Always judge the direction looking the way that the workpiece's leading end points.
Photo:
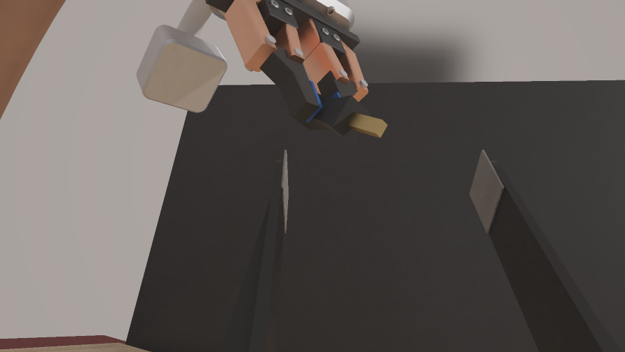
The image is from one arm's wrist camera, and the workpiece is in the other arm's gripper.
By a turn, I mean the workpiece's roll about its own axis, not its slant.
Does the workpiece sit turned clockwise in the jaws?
No

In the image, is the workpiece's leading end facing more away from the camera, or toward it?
Toward

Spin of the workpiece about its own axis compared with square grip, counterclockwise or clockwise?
Counterclockwise
